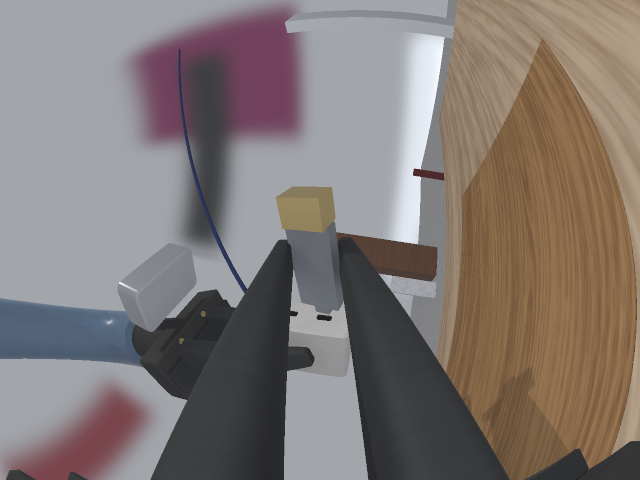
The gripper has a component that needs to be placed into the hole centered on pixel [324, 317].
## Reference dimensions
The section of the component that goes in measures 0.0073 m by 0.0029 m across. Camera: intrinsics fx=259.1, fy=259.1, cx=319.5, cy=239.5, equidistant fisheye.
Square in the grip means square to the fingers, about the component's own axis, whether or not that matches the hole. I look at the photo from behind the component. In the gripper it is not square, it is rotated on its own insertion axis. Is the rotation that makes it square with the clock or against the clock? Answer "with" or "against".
against

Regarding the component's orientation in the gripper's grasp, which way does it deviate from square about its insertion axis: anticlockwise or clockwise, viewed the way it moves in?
Clockwise

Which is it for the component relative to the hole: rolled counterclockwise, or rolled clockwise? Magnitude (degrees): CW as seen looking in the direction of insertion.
Unclear from this view: probably between 30 deg clockwise and 2 deg clockwise. I'd look again from closer, or from another side.

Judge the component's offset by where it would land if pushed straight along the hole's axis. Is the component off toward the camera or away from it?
toward

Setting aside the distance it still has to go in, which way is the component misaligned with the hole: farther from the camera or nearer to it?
Nearer

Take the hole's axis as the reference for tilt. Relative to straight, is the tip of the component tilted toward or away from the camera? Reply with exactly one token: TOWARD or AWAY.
AWAY

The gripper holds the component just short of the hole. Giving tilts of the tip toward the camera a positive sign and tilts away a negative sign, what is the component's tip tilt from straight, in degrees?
-2°

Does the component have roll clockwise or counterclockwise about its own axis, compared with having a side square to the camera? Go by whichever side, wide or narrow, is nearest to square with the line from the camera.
Clockwise

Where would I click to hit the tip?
(323, 311)

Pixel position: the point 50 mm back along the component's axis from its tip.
(307, 211)

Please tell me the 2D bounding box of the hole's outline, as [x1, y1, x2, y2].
[316, 314, 331, 320]

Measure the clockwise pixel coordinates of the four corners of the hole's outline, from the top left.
(318, 314), (331, 316), (330, 320), (316, 319)

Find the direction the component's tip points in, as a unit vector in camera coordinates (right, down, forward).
[0.13, 0.87, 0.47]

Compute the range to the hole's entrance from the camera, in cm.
15.4 cm

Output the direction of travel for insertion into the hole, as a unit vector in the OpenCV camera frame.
[0.03, 0.90, 0.44]

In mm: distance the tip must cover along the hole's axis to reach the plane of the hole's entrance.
24.6 mm

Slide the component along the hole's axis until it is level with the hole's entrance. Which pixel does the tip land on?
(324, 345)
